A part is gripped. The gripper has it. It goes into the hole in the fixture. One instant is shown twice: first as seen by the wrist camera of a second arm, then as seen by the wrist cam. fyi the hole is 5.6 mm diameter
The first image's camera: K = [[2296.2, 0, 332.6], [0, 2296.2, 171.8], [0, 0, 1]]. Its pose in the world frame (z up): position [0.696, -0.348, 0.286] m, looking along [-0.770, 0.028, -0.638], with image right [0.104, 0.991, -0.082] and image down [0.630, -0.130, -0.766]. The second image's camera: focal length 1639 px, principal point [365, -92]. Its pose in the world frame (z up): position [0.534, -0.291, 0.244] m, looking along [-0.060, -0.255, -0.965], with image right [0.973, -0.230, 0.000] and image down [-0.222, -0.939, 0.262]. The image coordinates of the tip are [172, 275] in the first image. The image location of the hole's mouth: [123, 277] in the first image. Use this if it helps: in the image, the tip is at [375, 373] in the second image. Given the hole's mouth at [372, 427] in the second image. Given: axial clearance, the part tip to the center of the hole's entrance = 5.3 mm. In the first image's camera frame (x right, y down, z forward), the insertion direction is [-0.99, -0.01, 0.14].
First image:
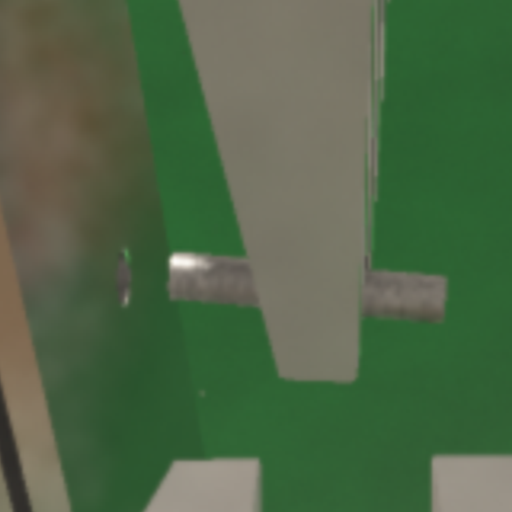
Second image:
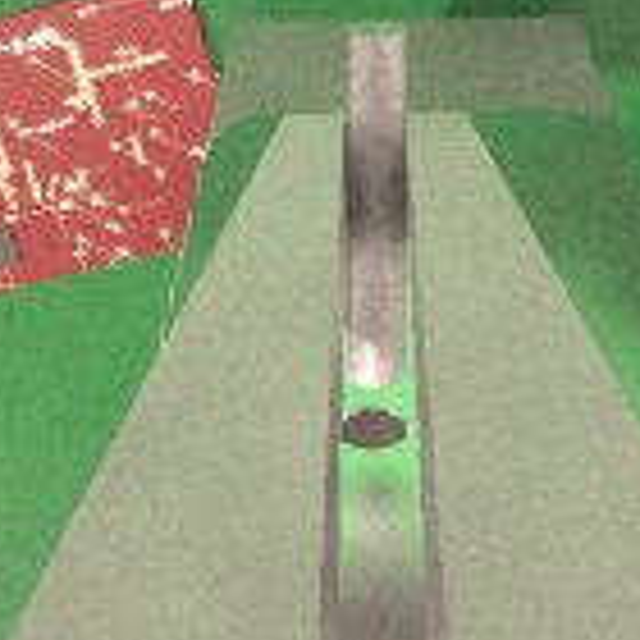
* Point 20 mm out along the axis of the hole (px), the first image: [314, 280]
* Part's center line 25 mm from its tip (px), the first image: [414, 297]
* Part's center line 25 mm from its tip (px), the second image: [376, 67]
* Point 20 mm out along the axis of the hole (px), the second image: [368, 199]
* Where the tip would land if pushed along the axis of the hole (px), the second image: [376, 432]
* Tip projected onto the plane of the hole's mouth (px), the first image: [122, 274]

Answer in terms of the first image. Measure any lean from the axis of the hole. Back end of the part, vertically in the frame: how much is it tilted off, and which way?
4.3°, down

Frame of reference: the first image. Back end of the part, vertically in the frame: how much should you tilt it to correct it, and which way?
4.3°, up

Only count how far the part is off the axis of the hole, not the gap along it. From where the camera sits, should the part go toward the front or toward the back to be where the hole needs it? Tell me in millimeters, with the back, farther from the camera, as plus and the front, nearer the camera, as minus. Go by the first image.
+0.7 mm

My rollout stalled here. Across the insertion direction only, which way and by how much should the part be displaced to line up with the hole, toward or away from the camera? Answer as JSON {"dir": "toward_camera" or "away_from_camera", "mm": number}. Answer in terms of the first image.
{"dir": "away_from_camera", "mm": 0.7}

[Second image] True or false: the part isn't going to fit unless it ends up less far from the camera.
False

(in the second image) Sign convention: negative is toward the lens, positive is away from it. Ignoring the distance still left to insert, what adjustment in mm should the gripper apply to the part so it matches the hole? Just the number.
0.7

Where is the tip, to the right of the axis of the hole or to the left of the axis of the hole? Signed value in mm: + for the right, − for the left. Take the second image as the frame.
0.3
